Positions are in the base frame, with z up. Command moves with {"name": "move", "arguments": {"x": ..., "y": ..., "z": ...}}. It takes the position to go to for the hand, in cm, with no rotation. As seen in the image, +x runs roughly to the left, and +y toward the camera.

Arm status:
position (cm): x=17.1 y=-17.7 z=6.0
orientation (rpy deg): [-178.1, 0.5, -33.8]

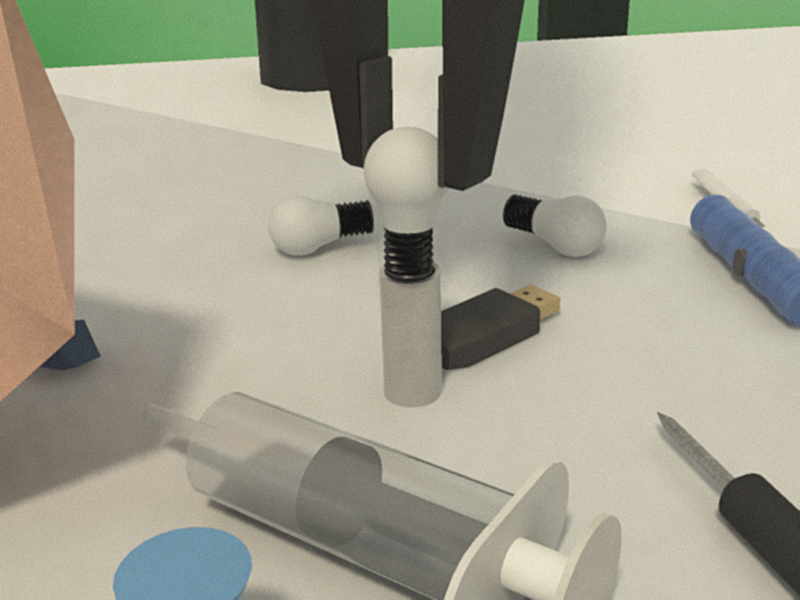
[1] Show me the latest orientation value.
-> [-178.1, 0.5, -33.8]
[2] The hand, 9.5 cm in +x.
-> {"name": "move", "arguments": {"x": 26.6, "y": -17.7, "z": 6.0}}
